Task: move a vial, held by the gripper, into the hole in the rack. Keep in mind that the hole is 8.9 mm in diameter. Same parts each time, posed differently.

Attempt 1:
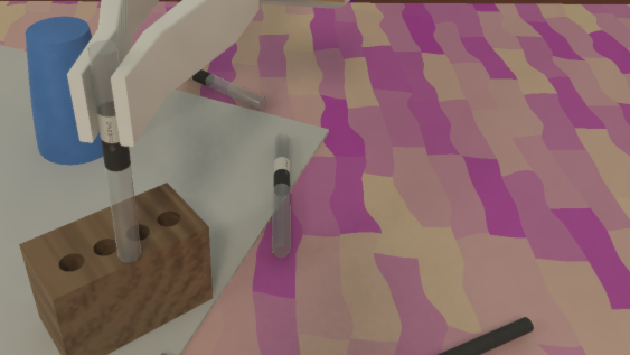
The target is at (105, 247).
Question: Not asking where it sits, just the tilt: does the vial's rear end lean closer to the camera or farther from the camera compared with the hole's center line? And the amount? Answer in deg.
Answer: Closer, 2.1 degrees
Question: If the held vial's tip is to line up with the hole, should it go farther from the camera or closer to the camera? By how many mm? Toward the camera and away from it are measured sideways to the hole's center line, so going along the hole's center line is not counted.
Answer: Farther, 8.1 mm
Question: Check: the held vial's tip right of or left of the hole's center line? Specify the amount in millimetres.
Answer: Right, 7.7 mm

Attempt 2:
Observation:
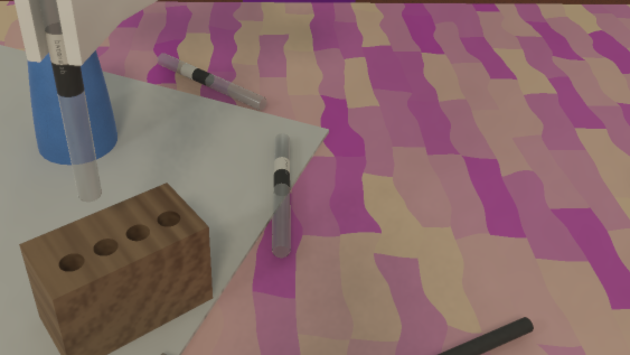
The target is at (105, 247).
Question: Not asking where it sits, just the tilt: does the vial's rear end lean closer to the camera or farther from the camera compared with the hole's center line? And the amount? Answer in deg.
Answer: 0.0 degrees
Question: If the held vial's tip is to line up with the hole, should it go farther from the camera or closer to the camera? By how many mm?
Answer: Closer, 1.4 mm
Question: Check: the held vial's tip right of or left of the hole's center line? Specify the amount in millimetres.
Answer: Left, 2.0 mm

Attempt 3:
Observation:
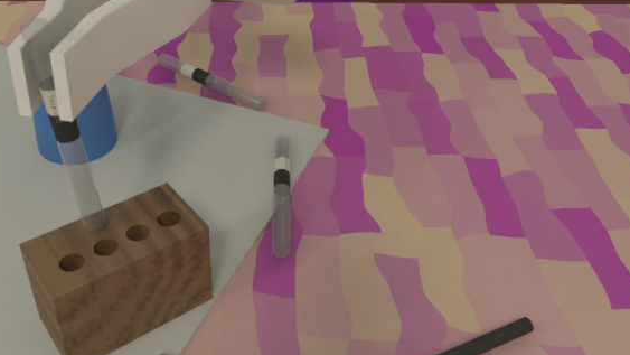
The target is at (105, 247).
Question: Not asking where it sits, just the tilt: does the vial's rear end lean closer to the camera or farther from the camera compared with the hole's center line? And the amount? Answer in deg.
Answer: Closer, 2.5 degrees
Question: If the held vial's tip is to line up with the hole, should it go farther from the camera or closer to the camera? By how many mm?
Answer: Closer, 10.7 mm
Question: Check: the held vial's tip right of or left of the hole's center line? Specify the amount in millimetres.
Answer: Left, 2.2 mm

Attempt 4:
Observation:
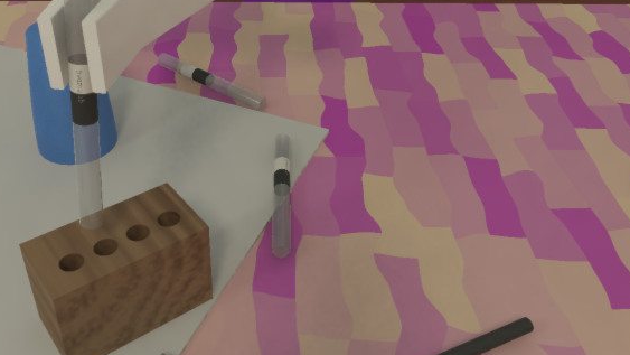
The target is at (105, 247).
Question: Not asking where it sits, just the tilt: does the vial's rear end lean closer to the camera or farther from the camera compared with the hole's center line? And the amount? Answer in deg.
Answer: Farther, 2.3 degrees
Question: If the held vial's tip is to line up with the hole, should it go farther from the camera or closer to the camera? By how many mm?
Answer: Farther, 0.2 mm
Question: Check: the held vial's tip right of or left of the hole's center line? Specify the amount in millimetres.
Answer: Left, 3.2 mm

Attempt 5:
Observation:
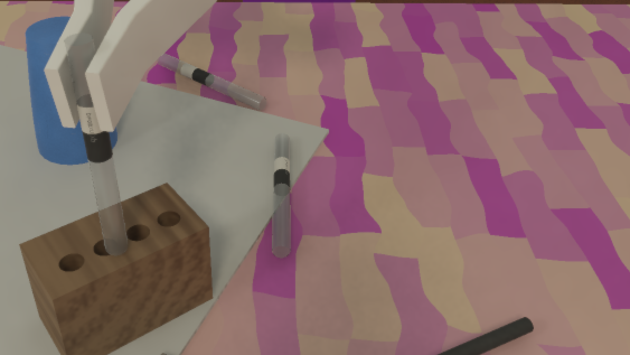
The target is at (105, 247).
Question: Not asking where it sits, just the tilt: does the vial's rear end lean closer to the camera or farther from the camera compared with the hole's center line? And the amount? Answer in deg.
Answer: Farther, 0.4 degrees
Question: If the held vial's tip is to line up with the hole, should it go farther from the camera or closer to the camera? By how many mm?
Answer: Farther, 2.1 mm
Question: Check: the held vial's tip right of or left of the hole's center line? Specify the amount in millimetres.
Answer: Right, 3.9 mm

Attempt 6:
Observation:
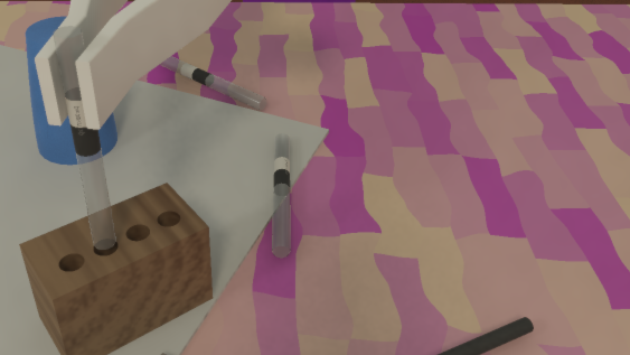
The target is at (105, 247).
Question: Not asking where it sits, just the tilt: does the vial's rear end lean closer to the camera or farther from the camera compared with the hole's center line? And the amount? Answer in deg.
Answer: 0.0 degrees
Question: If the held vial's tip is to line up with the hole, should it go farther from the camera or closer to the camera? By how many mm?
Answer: 0.0 mm
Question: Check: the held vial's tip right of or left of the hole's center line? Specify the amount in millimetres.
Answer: 0.0 mm

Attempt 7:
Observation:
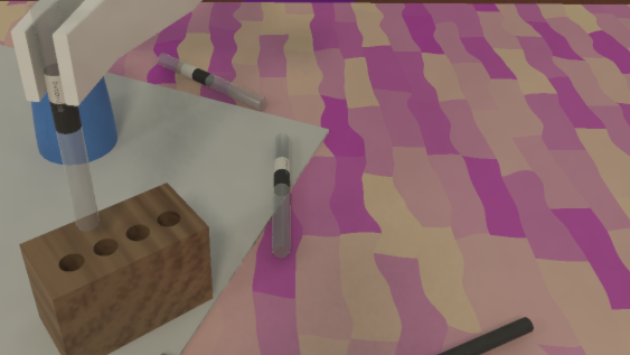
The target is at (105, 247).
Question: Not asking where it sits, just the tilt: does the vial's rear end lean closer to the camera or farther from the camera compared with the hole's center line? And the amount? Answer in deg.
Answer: Closer, 0.2 degrees
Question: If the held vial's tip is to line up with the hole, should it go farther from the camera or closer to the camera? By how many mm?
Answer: Closer, 2.3 mm
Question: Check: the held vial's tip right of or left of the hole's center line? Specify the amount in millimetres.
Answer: Left, 4.5 mm

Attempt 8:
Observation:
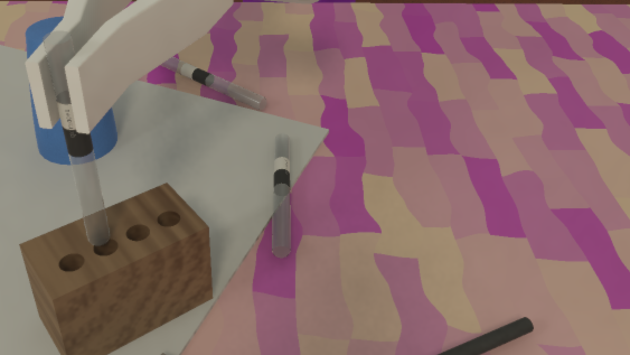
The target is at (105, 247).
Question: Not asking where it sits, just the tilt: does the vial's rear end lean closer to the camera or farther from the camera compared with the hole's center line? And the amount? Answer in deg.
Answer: Closer, 2.4 degrees
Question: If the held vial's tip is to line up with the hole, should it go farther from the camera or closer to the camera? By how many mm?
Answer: Closer, 4.9 mm
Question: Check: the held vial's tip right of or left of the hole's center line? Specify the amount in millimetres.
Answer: Left, 1.6 mm
